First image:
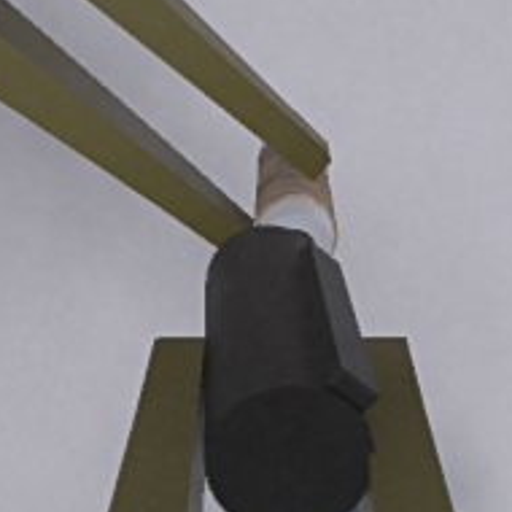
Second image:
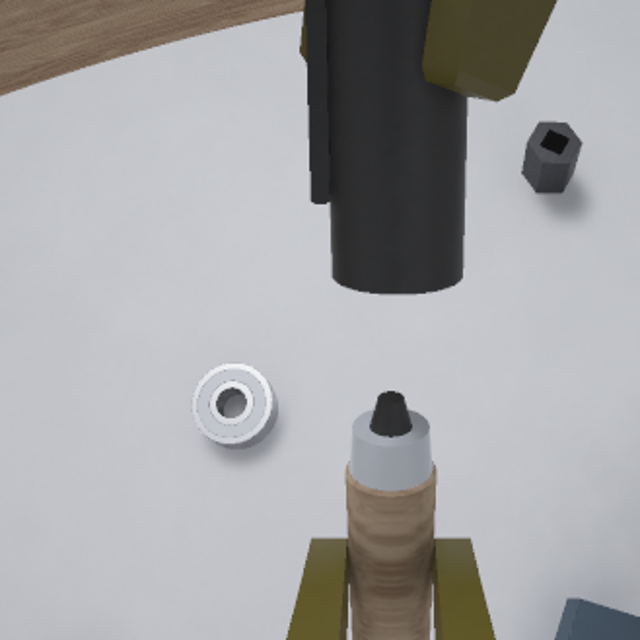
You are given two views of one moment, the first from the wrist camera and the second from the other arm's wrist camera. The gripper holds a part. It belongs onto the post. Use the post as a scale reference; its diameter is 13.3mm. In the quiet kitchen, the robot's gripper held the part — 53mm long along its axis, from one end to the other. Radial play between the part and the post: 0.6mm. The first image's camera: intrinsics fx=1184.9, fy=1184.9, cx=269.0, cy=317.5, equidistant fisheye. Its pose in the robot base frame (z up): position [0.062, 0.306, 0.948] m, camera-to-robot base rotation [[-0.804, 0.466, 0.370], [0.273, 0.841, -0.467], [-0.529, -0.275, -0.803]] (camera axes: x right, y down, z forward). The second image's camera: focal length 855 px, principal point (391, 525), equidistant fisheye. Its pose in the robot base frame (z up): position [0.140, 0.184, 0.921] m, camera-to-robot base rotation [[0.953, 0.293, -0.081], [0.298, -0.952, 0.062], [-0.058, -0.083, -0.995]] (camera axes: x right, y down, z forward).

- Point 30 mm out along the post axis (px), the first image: (299, 320)
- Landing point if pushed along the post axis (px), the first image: (268, 241)
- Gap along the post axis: 22 mm
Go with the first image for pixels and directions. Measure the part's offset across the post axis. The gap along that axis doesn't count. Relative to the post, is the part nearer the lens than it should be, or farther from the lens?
Nearer
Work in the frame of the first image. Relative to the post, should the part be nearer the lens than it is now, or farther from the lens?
Farther
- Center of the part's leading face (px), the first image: (267, 282)
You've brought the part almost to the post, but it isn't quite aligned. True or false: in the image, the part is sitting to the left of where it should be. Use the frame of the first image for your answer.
True
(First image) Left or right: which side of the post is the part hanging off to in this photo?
left
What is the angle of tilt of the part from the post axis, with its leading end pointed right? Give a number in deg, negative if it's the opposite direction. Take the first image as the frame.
-3
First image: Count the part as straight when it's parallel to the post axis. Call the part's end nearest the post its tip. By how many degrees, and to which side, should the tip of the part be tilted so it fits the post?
3° to the right
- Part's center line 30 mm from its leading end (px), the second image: (397, 52)
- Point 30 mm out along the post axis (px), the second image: (391, 206)
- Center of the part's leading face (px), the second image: (397, 275)
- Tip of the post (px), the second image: (391, 397)
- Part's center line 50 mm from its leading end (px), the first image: (288, 450)
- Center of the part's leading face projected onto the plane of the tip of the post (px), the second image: (397, 414)
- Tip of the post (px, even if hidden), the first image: (296, 257)
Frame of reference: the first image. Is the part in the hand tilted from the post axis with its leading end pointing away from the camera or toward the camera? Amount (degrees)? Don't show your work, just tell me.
Toward, 3 deg
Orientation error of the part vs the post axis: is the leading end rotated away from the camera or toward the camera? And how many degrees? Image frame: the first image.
Toward, 3 deg
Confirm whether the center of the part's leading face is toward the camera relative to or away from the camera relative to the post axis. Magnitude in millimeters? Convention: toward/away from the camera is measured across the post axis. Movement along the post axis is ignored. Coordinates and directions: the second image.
Toward, 5 mm
